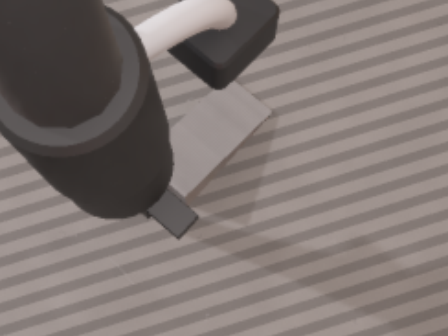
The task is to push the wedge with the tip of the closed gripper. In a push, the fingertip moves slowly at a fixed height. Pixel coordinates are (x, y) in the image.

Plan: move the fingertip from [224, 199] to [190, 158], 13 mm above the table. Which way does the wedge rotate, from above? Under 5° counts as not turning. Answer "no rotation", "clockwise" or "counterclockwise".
clockwise

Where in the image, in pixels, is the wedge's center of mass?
[196, 148]
